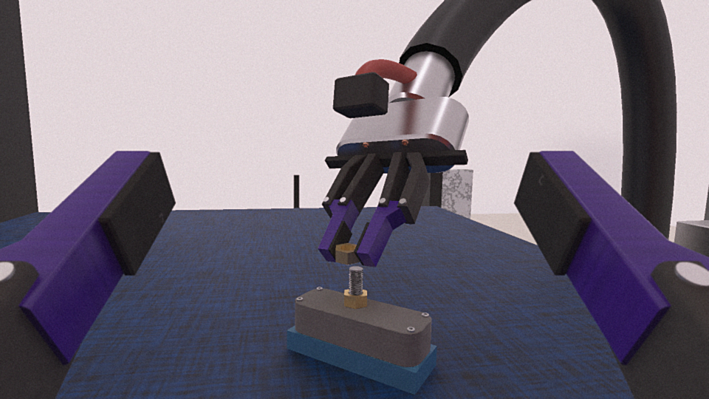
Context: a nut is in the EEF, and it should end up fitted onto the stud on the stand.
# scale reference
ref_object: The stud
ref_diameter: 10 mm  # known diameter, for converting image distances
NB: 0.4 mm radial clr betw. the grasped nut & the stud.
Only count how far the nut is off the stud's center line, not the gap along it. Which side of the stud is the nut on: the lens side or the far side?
the lens side

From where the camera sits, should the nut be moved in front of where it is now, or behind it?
behind

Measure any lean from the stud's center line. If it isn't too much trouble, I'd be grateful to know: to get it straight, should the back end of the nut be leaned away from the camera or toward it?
Away

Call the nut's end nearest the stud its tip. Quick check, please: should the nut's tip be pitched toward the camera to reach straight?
Yes

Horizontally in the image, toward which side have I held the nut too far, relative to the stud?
The left.

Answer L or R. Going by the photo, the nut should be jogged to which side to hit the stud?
R

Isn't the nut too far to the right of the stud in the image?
No
